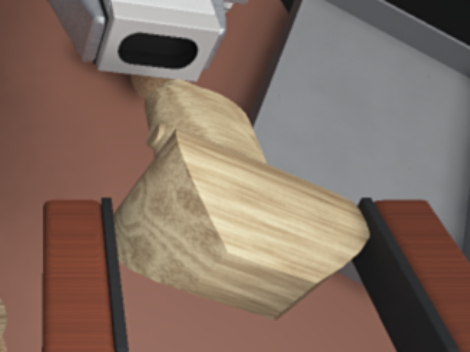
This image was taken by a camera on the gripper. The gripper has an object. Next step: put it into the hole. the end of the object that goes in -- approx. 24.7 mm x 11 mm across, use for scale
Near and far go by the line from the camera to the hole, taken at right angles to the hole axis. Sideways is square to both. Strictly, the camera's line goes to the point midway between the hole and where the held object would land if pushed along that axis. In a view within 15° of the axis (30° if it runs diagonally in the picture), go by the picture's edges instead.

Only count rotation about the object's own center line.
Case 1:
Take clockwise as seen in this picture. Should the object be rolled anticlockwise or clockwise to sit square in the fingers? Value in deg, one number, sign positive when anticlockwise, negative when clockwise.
25
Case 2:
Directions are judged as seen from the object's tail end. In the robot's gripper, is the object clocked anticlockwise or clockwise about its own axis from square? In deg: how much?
25° clockwise
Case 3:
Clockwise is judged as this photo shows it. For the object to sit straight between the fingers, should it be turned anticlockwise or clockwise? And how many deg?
25° anticlockwise
